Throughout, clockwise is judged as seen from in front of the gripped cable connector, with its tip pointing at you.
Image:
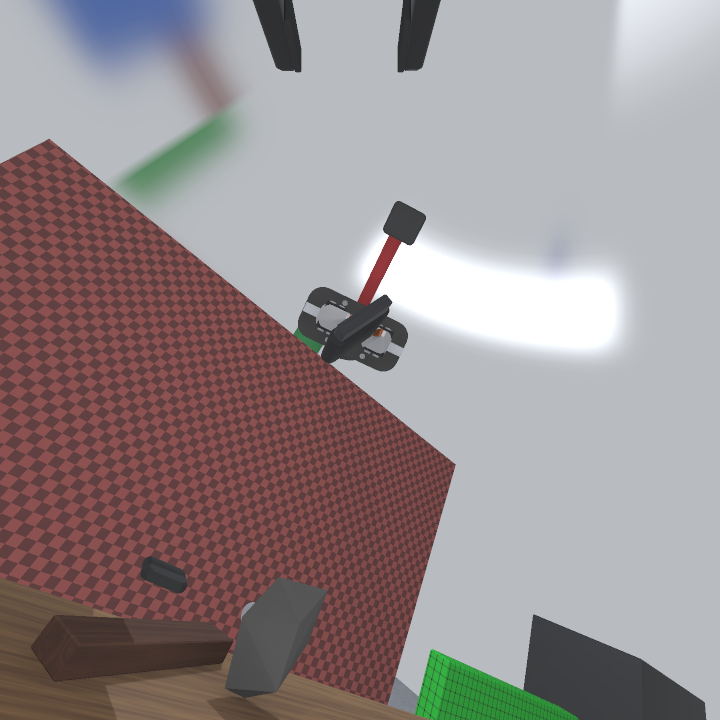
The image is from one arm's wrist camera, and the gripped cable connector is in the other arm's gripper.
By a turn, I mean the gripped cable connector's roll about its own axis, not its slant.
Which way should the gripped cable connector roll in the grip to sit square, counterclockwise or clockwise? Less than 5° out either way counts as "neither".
counterclockwise

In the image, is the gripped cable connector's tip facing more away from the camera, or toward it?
toward

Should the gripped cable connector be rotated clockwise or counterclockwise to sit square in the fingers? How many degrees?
counterclockwise, 29°
